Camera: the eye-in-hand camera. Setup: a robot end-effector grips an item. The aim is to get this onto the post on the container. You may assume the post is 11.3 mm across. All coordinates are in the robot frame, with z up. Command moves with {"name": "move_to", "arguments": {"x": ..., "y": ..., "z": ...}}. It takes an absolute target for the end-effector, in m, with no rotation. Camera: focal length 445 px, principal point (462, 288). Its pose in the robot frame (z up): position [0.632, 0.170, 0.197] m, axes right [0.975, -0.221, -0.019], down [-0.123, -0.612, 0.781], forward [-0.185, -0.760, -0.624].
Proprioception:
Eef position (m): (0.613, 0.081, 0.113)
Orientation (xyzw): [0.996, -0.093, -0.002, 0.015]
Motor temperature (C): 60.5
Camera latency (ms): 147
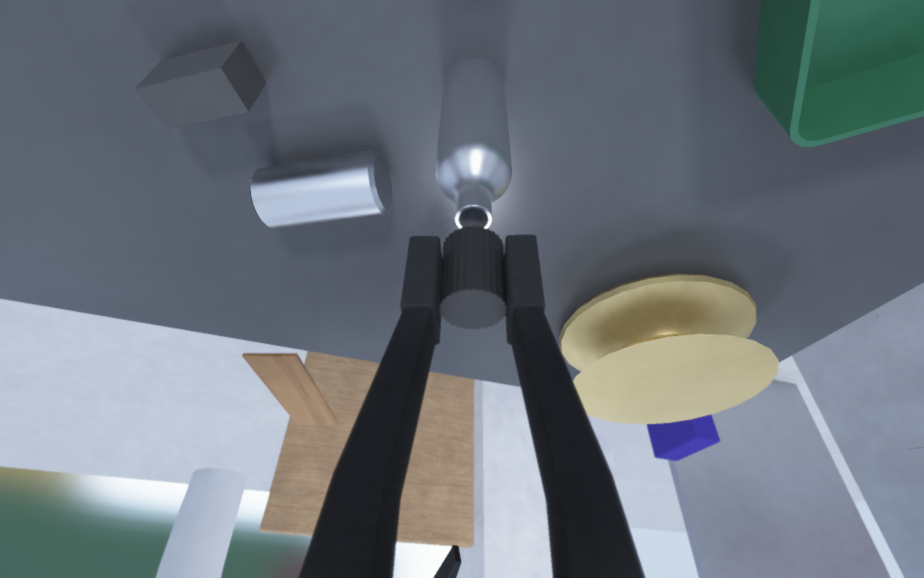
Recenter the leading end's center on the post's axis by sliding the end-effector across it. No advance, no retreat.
{"name": "move_to", "arguments": {"x": 0.613, "y": 0.082, "z": 0.113}}
